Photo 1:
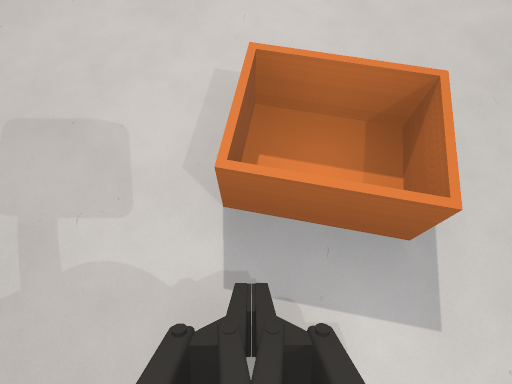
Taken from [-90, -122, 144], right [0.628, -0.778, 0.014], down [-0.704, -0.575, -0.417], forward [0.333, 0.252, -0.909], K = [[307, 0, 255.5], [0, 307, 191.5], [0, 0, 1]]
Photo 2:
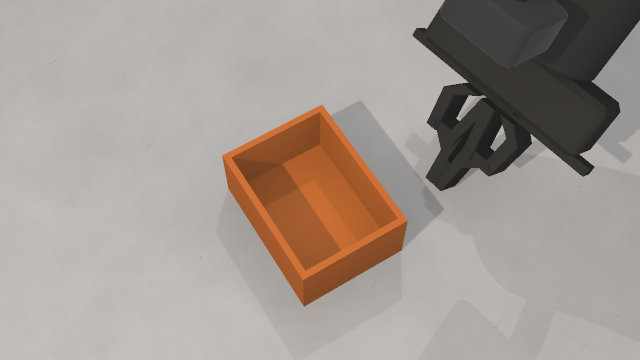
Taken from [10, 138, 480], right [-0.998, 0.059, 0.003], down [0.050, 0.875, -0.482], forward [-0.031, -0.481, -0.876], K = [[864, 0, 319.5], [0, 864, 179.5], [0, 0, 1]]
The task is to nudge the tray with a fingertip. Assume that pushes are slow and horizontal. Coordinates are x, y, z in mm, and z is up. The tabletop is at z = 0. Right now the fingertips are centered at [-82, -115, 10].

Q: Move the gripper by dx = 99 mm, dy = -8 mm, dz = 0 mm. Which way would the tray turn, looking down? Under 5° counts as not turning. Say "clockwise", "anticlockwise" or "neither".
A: anticlockwise
